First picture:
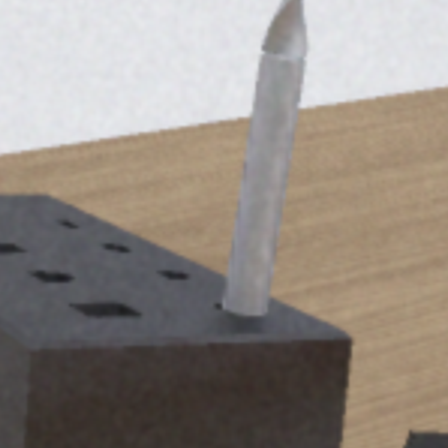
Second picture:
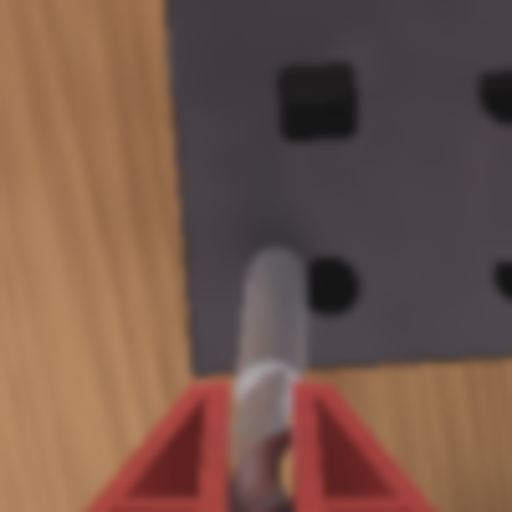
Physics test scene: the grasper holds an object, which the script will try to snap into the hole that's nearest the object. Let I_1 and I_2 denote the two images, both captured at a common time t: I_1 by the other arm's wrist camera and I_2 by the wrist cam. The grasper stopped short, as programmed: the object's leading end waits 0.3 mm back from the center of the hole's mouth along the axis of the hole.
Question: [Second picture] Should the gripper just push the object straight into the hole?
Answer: Not yet. Swing the object's back end 3 degrees closer to the camera, pivoting on its leading end. Shift the object 4.8 mm right and 1.7 mm farther from the camera. Then guide it straight in.
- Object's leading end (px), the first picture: [243, 314]
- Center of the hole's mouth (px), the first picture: [236, 306]
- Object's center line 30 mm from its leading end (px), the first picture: [281, 69]
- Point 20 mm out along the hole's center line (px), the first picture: [251, 148]
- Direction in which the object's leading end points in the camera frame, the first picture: [-0.14, 0.97, 0.18]
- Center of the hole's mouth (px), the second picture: [328, 287]
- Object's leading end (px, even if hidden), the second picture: [276, 273]
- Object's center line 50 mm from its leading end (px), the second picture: [264, 483]
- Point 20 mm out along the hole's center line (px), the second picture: [335, 349]
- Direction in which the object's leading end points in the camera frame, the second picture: [0.03, -0.31, 0.95]
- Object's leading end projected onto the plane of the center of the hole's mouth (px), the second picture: [276, 273]
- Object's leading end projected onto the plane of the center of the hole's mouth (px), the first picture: [243, 316]

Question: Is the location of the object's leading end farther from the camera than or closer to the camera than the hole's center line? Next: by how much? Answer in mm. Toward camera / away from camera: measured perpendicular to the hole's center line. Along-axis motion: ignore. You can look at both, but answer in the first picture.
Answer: Closer, 5.0 mm
